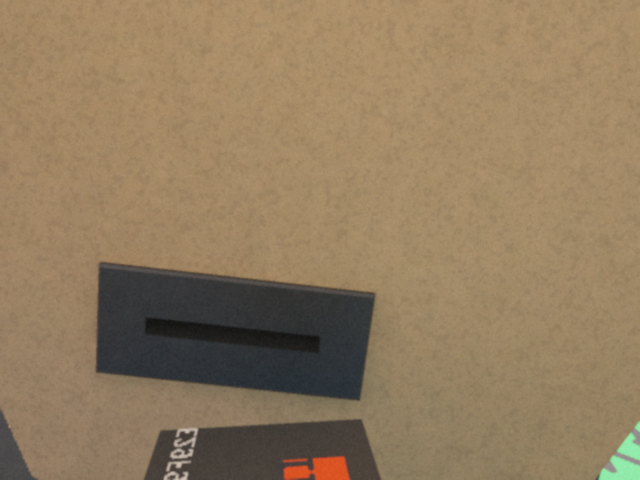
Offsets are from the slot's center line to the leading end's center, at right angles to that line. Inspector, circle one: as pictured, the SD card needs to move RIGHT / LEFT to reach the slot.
Left
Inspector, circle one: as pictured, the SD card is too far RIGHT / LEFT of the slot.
Right
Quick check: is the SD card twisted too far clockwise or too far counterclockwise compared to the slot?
counterclockwise
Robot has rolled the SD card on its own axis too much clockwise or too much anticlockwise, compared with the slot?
anticlockwise
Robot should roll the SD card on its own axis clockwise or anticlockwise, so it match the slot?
clockwise
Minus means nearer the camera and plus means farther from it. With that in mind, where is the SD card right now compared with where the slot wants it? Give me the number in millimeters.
+5.6 mm
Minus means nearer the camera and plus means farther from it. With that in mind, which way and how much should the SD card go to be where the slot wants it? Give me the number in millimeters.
-5.6 mm
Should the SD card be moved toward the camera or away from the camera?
toward the camera
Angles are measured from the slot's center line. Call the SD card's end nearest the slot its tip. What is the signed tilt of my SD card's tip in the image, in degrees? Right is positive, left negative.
-6°
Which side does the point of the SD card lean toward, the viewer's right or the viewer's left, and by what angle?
The viewer's left, 6°
